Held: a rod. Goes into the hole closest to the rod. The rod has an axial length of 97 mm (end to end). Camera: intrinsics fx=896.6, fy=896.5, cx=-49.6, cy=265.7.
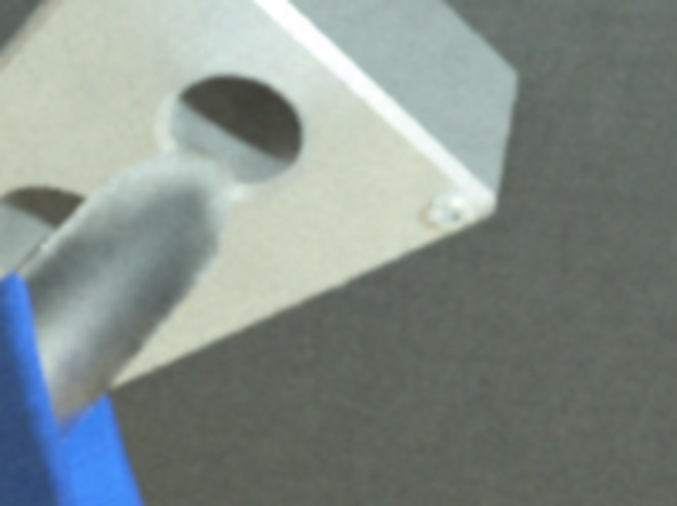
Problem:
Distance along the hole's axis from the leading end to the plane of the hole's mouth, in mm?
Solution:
8.8 mm

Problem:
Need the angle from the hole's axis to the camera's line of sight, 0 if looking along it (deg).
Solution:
40

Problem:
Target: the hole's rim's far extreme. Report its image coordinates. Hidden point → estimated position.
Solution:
(209, 183)

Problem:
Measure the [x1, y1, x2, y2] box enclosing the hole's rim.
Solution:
[165, 82, 300, 190]

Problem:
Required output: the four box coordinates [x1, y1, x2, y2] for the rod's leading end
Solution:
[175, 143, 236, 198]

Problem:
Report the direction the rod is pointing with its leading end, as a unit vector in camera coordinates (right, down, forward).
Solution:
[0.67, -0.68, 0.31]

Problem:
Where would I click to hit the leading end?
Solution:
(205, 171)

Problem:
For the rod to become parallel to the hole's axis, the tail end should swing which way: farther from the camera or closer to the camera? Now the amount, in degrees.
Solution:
13° closer

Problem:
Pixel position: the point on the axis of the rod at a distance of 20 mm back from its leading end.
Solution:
(134, 250)

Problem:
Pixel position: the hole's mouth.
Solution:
(230, 138)

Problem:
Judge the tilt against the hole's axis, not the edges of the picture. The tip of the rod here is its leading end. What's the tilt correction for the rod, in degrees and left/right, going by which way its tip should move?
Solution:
14° left

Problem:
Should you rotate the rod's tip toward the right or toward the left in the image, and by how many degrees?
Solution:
Toward the left, 14°

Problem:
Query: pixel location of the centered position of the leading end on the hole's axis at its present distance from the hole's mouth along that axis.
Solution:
(216, 170)

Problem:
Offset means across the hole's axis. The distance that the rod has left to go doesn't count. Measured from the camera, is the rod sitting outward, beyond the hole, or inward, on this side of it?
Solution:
Outward

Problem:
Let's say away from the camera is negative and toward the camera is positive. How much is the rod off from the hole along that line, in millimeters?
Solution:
-1.2 mm

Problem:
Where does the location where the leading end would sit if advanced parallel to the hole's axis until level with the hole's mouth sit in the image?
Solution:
(220, 140)
